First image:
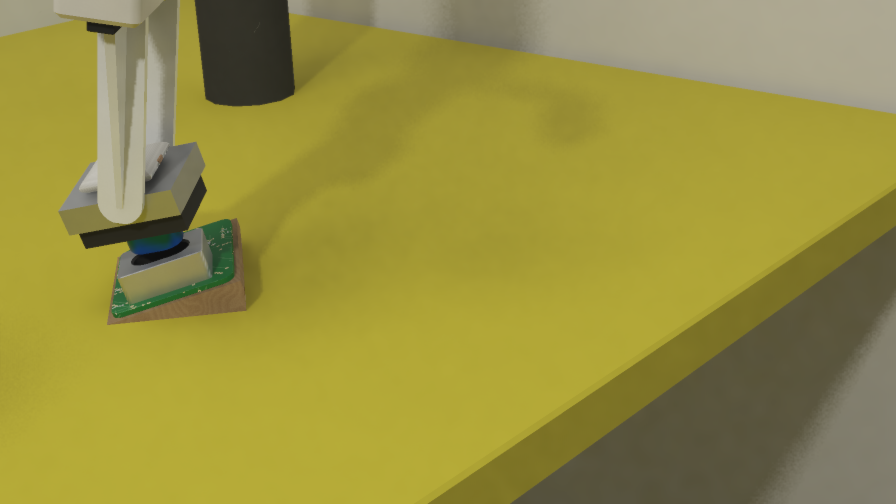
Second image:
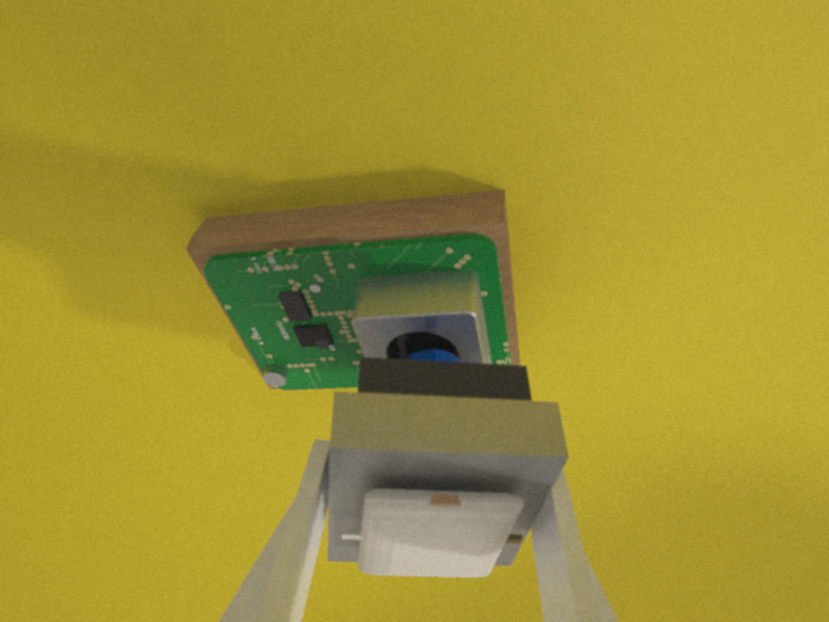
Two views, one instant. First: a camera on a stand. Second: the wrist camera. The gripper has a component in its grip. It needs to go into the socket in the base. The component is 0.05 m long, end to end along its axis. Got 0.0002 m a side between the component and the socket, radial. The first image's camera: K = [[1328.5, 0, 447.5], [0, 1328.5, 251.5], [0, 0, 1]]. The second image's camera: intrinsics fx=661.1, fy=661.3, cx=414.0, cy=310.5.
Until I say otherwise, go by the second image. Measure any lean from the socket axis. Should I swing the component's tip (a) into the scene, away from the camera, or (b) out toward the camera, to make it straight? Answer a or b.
b
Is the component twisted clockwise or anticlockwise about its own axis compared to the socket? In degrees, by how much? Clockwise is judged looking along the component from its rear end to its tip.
clockwise, 16°
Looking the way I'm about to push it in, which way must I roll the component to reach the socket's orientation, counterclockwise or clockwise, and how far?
Counterclockwise, 16°.
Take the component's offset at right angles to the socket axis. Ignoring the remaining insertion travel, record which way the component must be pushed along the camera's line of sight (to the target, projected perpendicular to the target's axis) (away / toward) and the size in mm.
Away, 0.9 mm
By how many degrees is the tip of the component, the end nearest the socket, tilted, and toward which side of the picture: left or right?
5° to the left
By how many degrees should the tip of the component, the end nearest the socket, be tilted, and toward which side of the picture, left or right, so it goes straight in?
5° to the right
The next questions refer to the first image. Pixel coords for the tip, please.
(157,243)
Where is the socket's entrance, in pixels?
(160,252)
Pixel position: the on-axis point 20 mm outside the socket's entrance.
(146,217)
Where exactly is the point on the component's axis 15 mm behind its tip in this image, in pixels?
(146,218)
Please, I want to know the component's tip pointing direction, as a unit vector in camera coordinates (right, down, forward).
[0.25, 0.83, 0.49]
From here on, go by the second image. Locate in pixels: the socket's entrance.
(425,366)
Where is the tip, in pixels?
(428,380)
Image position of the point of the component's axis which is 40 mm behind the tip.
(433,517)
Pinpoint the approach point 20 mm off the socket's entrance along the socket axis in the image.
(420,427)
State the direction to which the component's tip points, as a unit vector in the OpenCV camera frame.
[-0.02, -0.74, 0.67]
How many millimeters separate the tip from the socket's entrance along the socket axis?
5.4 mm
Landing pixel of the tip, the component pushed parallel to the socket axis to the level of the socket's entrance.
(429,364)
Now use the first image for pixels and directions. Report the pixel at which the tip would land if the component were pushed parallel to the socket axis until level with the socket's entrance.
(161,252)
